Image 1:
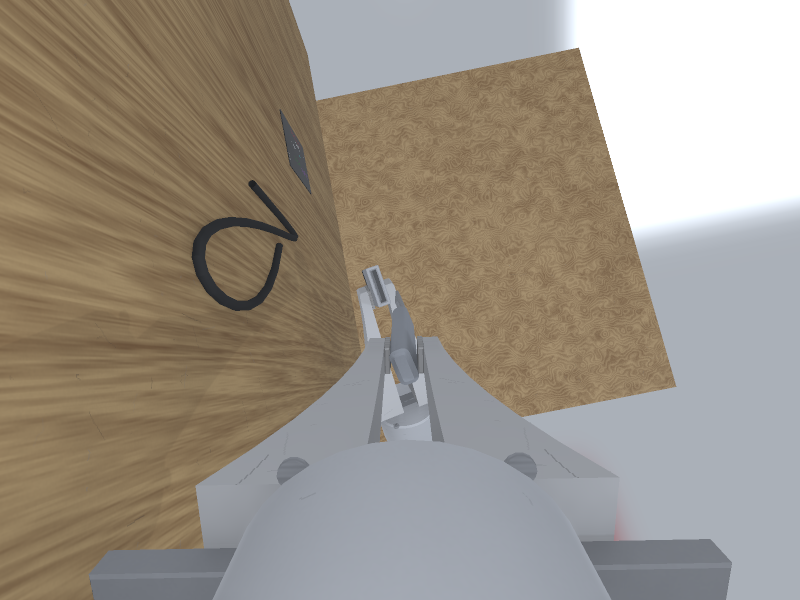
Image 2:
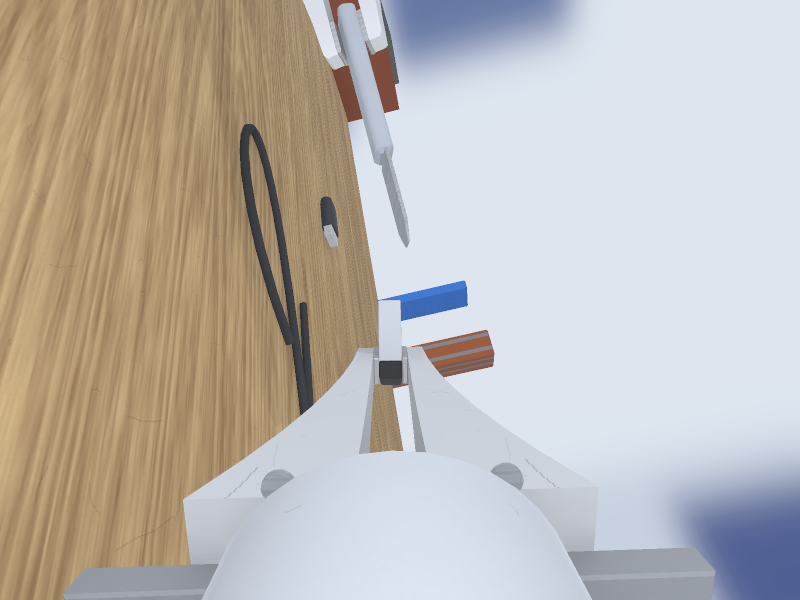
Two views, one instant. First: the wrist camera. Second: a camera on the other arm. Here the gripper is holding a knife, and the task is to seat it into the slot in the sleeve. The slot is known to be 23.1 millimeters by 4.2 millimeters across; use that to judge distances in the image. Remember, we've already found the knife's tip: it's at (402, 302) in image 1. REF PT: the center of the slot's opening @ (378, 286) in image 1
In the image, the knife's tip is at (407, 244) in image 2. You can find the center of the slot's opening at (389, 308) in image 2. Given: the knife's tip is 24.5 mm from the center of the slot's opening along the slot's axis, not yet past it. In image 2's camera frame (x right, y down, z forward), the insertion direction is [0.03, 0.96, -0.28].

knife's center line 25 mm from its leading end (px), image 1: (403, 312)
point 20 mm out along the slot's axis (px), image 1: (382, 286)
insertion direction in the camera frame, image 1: [-0.18, -0.03, 0.98]
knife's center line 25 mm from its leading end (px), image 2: (393, 190)
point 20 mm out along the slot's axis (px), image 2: (388, 266)
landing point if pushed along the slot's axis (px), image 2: (409, 299)
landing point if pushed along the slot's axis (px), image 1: (396, 301)

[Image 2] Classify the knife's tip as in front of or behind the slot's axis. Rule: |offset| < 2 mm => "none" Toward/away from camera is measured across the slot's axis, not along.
in front

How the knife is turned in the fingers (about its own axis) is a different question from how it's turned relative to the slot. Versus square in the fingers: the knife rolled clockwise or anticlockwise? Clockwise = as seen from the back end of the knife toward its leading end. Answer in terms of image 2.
anticlockwise

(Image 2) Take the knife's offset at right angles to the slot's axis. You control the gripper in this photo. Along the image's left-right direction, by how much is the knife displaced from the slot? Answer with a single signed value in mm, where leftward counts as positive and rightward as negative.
-8.6 mm

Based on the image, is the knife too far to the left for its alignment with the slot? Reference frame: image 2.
No

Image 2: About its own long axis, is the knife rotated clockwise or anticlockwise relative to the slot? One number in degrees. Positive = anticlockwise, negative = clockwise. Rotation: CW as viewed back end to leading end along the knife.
4

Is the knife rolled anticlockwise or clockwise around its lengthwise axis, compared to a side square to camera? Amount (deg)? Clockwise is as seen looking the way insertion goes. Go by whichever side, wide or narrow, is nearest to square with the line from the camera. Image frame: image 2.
11° anticlockwise

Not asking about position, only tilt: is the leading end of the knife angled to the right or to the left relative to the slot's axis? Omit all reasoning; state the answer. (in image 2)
right

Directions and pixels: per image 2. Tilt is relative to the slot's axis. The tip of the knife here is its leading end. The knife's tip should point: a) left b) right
a

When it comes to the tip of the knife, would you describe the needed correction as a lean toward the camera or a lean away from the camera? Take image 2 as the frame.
Toward

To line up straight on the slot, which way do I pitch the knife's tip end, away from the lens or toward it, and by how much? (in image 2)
Toward the lens, 7°

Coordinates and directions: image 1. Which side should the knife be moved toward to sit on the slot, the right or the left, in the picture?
left

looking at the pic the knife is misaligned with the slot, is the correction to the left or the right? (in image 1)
to the left
